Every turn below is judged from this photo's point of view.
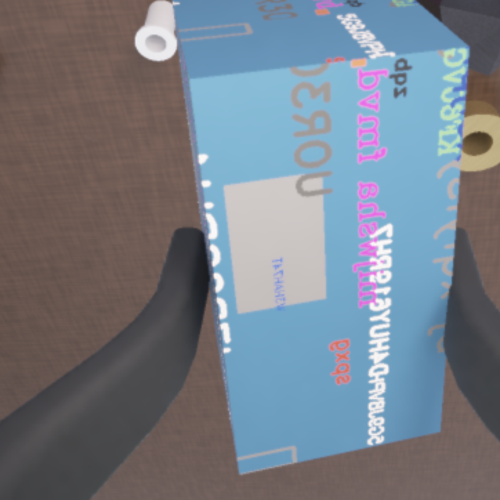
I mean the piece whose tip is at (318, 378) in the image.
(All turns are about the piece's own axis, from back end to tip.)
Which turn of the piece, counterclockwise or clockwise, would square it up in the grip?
Clockwise
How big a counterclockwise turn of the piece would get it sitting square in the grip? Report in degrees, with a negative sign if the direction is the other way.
-13
